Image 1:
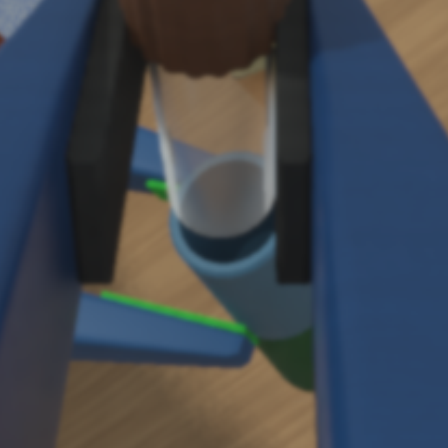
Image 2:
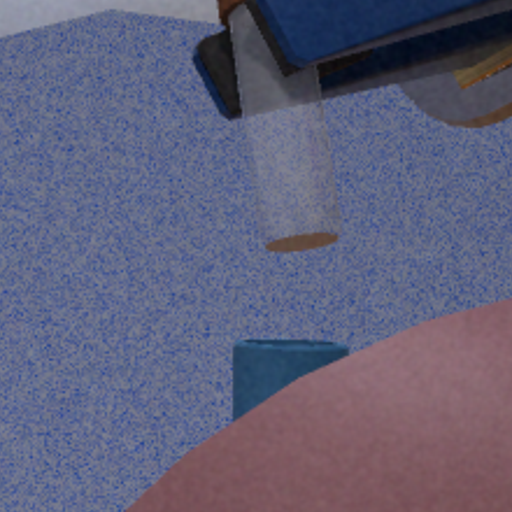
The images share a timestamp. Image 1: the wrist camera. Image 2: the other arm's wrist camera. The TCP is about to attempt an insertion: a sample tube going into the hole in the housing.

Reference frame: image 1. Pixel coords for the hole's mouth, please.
(229, 210)

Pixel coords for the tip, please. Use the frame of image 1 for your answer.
(222, 189)

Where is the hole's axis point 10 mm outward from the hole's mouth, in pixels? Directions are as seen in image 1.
(200, 170)

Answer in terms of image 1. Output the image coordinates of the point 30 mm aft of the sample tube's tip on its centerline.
(207, 17)

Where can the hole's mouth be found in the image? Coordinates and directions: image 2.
(290, 342)

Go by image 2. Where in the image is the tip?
(301, 242)

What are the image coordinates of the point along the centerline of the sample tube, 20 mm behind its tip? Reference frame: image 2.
(279, 94)

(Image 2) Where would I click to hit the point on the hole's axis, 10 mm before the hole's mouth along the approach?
(291, 260)

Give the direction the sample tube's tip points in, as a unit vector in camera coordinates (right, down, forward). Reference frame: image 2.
[0.08, 0.97, -0.24]

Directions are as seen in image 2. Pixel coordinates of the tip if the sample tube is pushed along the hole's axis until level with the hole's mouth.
(300, 340)

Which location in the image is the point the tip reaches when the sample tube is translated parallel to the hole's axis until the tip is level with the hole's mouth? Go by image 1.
(257, 239)

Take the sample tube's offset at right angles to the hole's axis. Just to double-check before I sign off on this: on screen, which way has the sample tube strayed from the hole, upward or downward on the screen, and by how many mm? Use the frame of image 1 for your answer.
Downward, 3.4 mm

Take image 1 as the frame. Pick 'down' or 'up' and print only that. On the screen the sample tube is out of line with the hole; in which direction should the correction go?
up

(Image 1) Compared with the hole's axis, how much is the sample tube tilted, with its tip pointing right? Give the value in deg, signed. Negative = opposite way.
-15

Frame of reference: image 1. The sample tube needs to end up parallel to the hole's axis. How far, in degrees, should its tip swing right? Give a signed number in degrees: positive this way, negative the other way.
15

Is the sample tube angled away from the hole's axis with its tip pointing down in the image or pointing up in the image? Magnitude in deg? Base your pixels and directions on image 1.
down, 1°

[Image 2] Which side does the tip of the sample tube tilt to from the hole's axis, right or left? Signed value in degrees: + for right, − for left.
9

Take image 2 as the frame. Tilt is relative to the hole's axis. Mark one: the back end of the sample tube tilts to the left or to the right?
left
